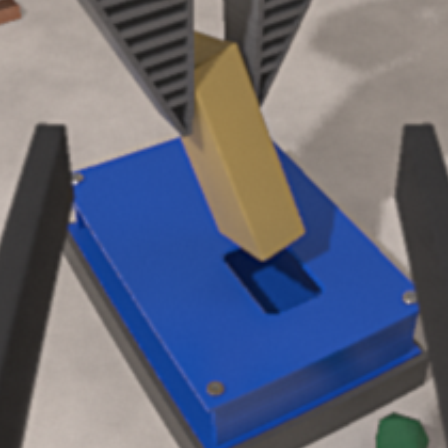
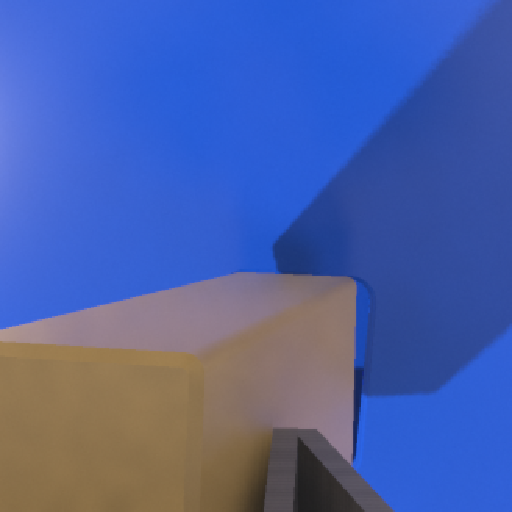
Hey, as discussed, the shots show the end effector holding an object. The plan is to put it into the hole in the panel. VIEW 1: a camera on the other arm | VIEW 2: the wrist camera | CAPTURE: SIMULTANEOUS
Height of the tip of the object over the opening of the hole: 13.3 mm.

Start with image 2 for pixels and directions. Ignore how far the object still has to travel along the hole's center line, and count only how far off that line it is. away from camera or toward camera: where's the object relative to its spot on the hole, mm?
toward camera, 7.1 mm
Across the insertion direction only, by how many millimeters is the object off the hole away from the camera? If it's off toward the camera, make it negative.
-7.1 mm
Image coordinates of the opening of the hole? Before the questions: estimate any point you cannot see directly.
[292, 378]
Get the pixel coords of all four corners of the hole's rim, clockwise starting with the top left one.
[226, 273], [371, 282], [354, 477], [217, 468]
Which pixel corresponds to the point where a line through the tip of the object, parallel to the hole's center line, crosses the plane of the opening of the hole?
[294, 337]
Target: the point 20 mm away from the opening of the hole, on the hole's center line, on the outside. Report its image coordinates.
[287, 450]
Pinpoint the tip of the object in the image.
[291, 379]
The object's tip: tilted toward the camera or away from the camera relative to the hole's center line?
Away
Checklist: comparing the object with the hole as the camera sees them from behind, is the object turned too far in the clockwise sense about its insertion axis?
No
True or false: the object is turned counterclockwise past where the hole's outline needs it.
True
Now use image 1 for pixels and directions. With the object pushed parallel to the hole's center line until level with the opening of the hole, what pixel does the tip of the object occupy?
[261, 259]
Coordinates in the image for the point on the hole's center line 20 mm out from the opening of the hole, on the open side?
[273, 231]
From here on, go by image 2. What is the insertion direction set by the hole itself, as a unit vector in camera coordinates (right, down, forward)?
[0.00, -0.23, 0.97]
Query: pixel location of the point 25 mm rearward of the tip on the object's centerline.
[246, 418]
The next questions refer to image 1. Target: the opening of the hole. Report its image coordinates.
[272, 272]
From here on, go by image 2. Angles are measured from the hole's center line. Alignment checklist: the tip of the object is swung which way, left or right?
right
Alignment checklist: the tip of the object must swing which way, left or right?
left
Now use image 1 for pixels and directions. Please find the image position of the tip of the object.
[261, 233]
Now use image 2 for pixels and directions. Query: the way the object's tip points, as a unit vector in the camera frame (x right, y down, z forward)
[0.17, 0.09, 0.98]
